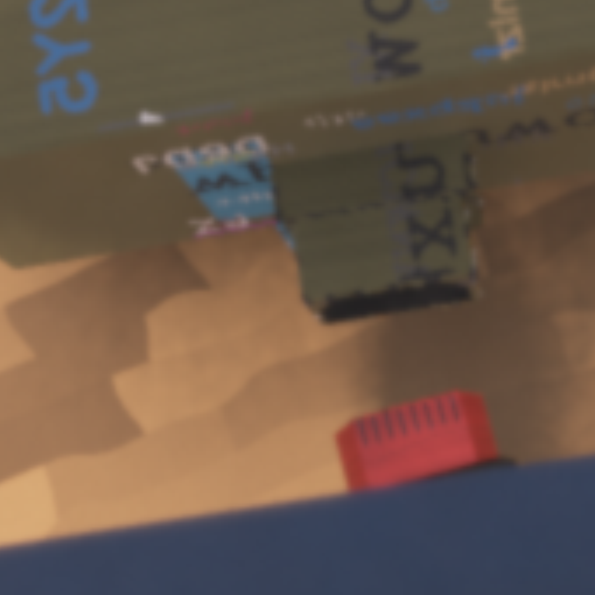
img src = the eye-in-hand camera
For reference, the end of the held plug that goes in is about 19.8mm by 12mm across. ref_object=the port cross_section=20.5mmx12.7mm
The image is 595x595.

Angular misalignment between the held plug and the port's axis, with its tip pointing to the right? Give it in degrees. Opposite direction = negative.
-6
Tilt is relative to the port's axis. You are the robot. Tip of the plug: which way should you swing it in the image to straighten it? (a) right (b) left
a
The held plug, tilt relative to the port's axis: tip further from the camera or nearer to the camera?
Further
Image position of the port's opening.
(394, 301)
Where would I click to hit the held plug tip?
(408, 415)
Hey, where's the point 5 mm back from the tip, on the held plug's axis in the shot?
(417, 451)
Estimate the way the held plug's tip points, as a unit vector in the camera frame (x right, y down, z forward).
[-0.25, -0.94, 0.22]
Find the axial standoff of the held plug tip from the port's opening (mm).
16.6 mm
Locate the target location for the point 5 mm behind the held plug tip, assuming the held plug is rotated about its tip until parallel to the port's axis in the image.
(413, 453)
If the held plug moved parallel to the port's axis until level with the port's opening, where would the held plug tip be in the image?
(390, 293)
